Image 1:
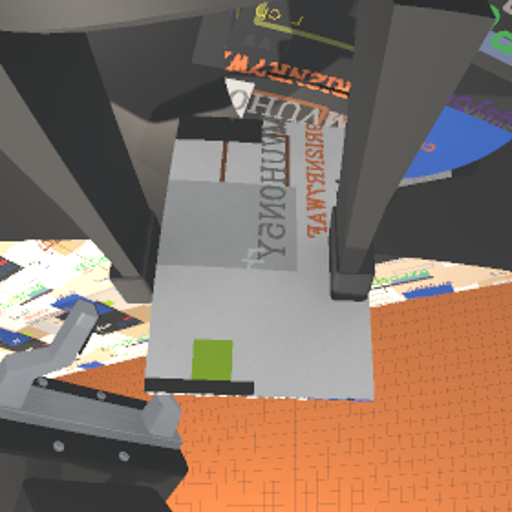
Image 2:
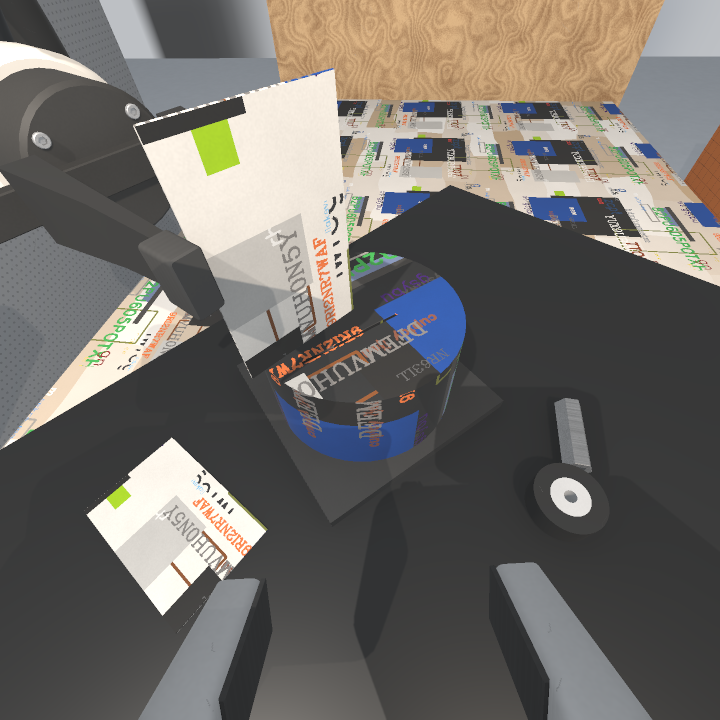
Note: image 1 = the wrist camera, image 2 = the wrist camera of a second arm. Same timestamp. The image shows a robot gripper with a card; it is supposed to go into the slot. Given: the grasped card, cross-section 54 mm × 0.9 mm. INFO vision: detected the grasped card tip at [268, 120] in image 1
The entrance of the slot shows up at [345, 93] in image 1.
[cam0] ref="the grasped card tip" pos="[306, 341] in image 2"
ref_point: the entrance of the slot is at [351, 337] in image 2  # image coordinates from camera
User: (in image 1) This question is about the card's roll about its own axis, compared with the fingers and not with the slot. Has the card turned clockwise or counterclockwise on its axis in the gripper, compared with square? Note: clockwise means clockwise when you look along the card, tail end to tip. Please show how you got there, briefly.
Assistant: Across its tip, its midline runs from [184, 116] to [350, 130]
Square in the fingers, that would run from [185, 124] to [352, 121]
So it's rolled about 8° clockwise
So: clockwise

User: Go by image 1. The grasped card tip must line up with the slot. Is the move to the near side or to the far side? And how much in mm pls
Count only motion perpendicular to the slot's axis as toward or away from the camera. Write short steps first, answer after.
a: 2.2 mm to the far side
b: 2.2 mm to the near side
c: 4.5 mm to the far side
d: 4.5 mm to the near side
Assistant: Image 1: tip at [268, 120], slot at [345, 93]
Image 2: tip at [306, 341], slot at [351, 337]
Let g be the gap along the axis, d the offset away from image 1's camera, and s the offset to the right in image 1
s ≈ -24.5 mm
In image 1 it looks 6.3 mm out along the axis: 0.67 g + 0.74 d + 0.08 s = 6.3
In image 2 it looks 0.1 mm out along the axis: 0.68 g - 0.46 d + 0.56 s = 0.1
Solving: g = 17.3 mm, d = -4.5 mm
So: c

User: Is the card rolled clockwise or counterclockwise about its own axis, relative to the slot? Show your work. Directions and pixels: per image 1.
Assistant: Across its tip, its midline runs from [184, 116] to [350, 130]
Matched to the slot, that would run from [185, 105] to [345, 139]
So it's rolled about 10° counterclockwise
So: counterclockwise
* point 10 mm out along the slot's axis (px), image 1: [347, 113]
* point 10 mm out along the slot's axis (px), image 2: [350, 322]
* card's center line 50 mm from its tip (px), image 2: [280, 232]
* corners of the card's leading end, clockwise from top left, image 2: [254, 375], [349, 309], [351, 310], [255, 377]
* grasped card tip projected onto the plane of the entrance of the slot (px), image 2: [312, 366]
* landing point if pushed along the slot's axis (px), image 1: [270, 85]
